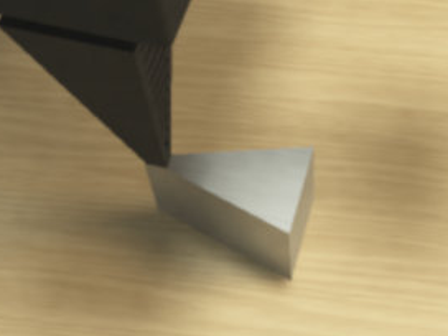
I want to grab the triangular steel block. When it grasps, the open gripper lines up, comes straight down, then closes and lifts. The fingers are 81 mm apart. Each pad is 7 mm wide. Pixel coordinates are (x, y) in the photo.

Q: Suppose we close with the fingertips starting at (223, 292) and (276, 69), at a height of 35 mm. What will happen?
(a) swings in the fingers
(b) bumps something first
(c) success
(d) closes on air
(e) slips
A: d
